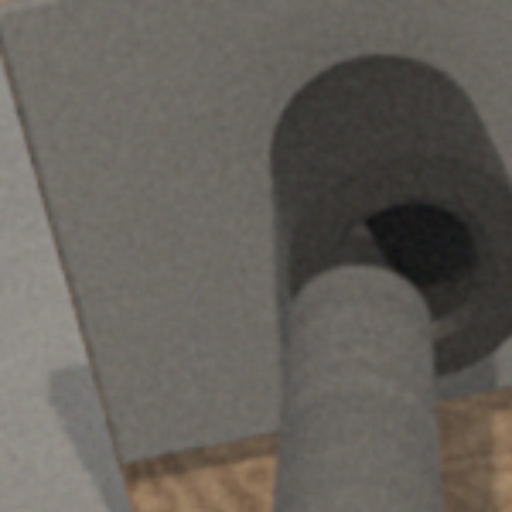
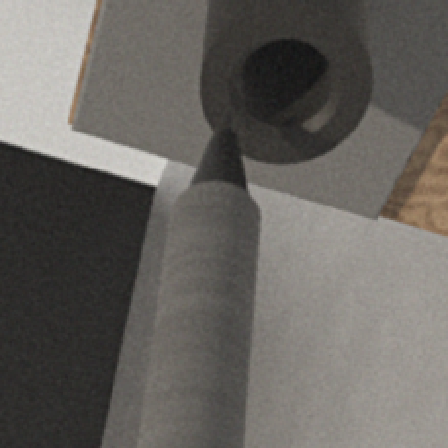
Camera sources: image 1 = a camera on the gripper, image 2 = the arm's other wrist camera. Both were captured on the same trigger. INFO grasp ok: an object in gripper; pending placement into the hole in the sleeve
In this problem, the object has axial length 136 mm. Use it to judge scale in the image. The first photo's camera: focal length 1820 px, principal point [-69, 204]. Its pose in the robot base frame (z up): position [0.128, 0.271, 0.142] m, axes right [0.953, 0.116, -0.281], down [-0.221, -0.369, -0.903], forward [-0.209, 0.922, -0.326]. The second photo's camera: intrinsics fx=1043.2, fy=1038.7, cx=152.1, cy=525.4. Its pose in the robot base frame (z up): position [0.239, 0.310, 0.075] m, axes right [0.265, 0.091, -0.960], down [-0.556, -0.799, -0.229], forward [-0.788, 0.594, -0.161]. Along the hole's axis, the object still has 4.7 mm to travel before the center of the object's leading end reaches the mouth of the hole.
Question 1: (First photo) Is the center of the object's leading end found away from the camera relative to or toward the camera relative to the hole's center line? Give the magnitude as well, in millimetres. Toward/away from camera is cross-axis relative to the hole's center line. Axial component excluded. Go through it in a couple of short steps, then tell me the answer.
The first photo: leading end at [359, 229], hole at [413, 270]
The second photo: leading end at [227, 114], hole at [285, 89]
Let g be the gap along the axis, d the offset away from the first photo's camera, and s the offset to the right in the first photo
s ≈ -5.1 mm
In the first photo it looks -6.9 mm out along the axis: 0.42 g + 0.91 d + 0.02 s = -6.9
In the second photo it looks -10.7 mm across the axis (right is positive): 0.96 d + 0.28 s = -10.7
Solving: g = 4.7 mm, d = -9.7 mm
Answer: toward, 9.7 mm
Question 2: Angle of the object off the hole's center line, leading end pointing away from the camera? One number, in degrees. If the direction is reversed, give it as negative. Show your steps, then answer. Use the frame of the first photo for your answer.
Leading end at [359, 229]
50 mm back along its center line: [357, 428]
If it were straight, that would be at [408, 414]
The difference has a component of 2.2 px away from the camera
At about 8.61 px/mm, that's 2.2 / 8.61 = 0.3 mm
Its rear end leans asin(0.3 / 50) = 0° that way
Answer: 0
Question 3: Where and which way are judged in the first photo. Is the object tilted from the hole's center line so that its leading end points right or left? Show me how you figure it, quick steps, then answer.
Leading end at [359, 229]
50 mm back along its center line: [357, 428]
If it were straight, that would be at [408, 414]
The difference has a component of 52.4 px left
At about 9.89 px/mm, that's 52.4 / 9.89 = 5.3 mm
Its rear end leans asin(5.3 / 50) = 6° that way, so its leading end points right
Answer: right
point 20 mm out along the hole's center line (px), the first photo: [434, 336]
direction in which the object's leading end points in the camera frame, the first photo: [0.21, -0.40, 0.89]
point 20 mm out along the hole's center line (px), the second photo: [283, 150]
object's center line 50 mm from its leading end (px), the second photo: [205, 313]
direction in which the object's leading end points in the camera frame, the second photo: [0.11, -0.86, 0.51]
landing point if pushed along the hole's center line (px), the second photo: [228, 100]
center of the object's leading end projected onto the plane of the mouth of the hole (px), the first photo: [356, 215]
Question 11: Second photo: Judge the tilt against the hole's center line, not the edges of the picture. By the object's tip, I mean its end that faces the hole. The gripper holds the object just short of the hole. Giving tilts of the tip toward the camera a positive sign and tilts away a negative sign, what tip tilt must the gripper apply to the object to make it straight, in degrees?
-6°
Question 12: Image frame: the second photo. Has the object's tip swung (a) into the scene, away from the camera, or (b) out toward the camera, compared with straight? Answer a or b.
b
